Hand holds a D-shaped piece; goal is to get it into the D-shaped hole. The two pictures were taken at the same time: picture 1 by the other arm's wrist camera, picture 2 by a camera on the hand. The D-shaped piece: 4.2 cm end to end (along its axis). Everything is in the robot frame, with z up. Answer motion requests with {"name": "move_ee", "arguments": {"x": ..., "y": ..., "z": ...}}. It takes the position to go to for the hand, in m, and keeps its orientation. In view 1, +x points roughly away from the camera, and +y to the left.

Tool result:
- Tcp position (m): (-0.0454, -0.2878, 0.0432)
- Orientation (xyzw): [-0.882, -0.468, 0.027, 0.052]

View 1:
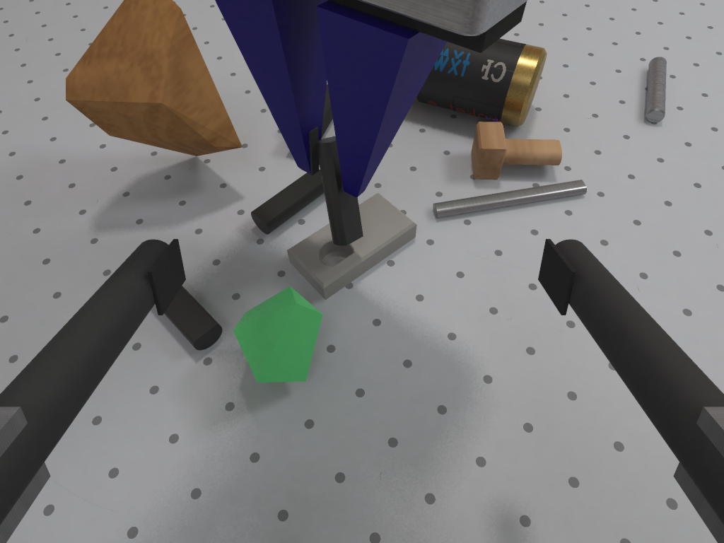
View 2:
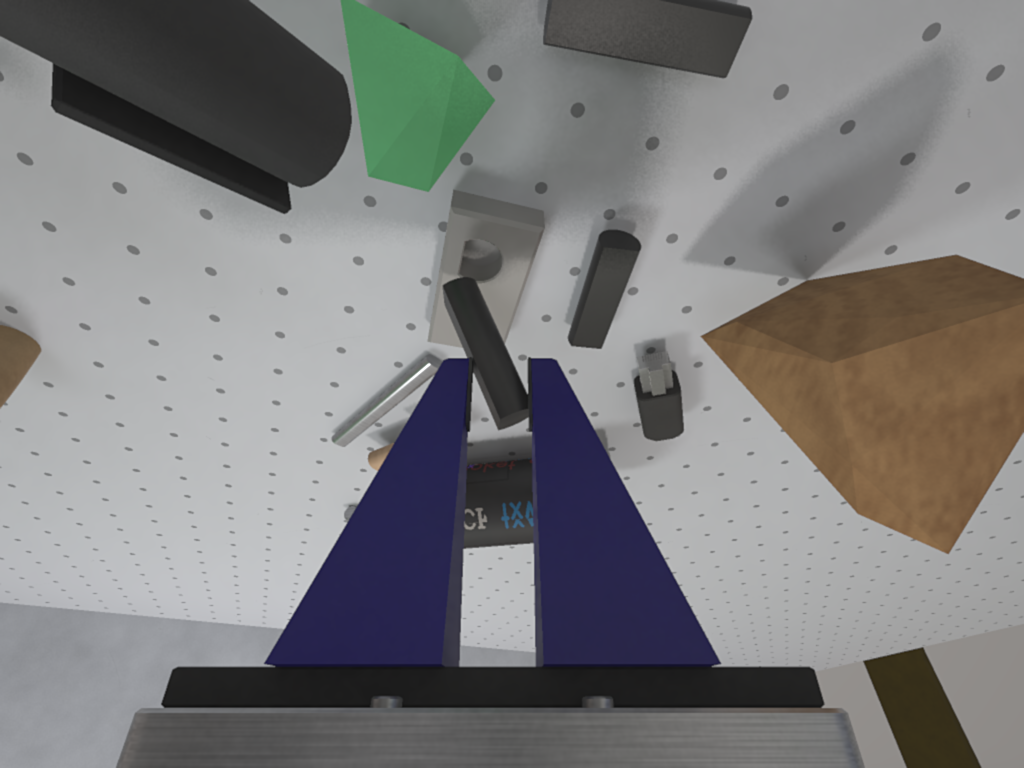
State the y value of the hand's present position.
-0.2878
